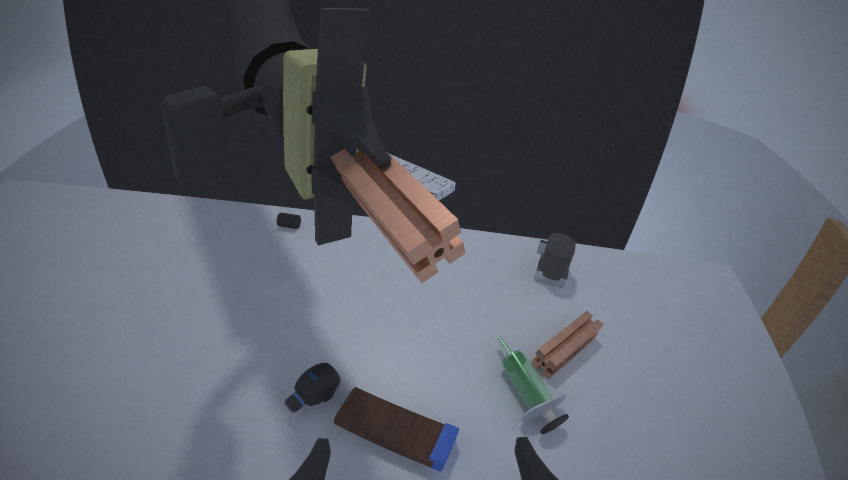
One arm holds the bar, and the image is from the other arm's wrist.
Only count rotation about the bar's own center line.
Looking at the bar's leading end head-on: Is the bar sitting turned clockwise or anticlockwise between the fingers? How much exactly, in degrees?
26° anticlockwise
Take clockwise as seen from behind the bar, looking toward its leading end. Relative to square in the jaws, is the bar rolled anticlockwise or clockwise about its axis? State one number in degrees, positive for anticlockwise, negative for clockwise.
-26
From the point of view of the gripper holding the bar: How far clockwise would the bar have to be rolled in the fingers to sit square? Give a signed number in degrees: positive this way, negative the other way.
-26
